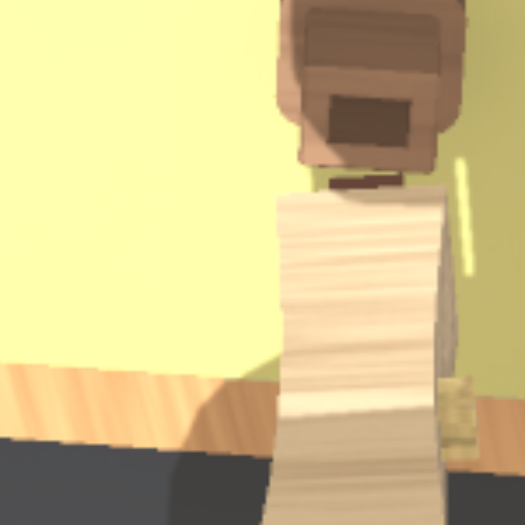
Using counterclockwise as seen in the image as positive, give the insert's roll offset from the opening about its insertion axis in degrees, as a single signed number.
8
